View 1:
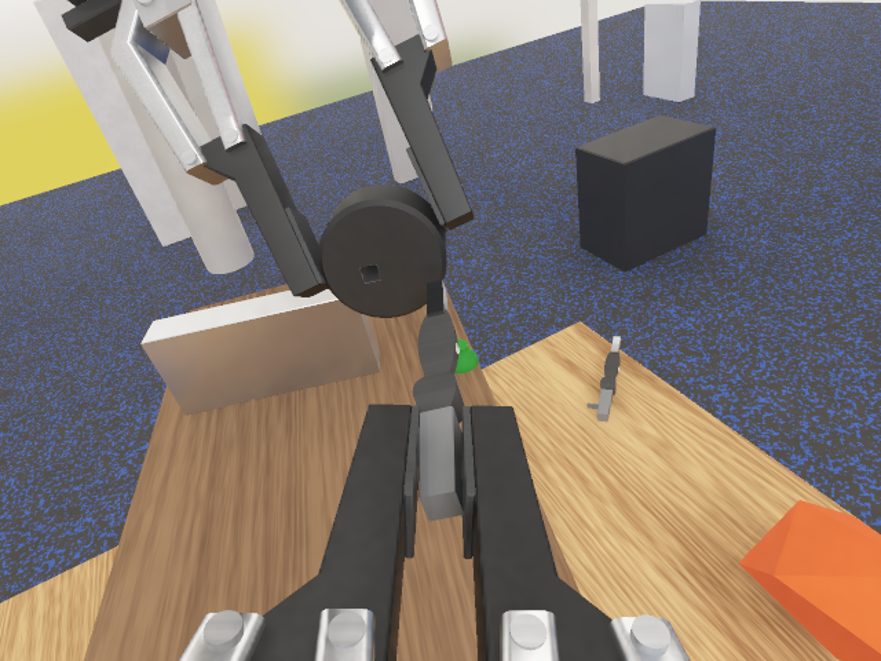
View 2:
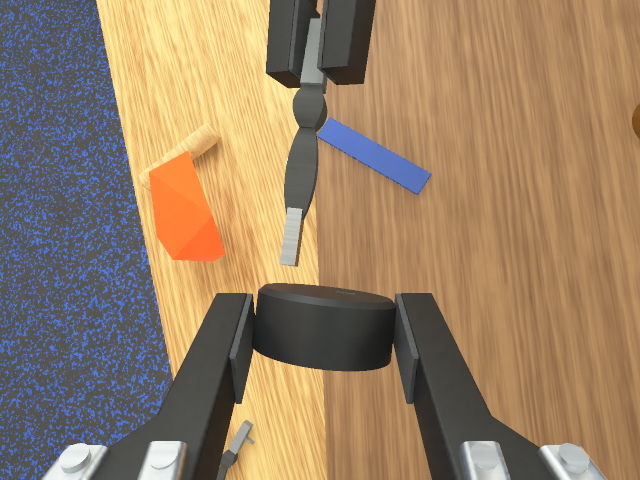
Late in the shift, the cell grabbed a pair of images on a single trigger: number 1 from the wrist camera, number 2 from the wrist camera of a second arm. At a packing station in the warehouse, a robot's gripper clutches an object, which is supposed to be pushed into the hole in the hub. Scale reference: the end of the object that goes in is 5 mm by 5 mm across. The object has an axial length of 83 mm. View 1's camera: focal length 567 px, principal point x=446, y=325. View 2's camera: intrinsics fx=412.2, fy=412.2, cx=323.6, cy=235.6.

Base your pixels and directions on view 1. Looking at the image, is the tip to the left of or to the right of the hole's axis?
Right
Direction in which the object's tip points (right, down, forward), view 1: [-0.02, -0.55, 0.84]
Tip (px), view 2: x=288, y=265
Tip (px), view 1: x=436, y=287
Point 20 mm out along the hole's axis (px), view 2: x=351, y=226
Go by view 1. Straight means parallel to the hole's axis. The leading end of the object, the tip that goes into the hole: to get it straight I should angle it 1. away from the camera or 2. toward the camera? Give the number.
1
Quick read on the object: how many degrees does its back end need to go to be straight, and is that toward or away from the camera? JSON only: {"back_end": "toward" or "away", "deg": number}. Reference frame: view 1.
{"back_end": "toward", "deg": 3}
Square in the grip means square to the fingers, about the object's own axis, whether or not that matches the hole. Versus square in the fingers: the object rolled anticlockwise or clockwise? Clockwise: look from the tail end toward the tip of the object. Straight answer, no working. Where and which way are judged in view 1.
Anticlockwise
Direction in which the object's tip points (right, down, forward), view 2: [-0.13, 0.99, -0.10]
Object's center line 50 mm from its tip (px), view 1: x=439, y=391
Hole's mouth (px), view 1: x=370, y=273
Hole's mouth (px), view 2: x=344, y=293
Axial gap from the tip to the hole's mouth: 5.8 mm
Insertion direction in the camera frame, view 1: [-0.01, -0.49, 0.87]
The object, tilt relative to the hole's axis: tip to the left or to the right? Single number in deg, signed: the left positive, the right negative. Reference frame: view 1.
+1
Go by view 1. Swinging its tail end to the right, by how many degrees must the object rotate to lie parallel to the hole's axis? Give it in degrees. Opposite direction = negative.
-1
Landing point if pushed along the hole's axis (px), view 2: x=286, y=283
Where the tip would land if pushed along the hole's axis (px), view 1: x=436, y=279
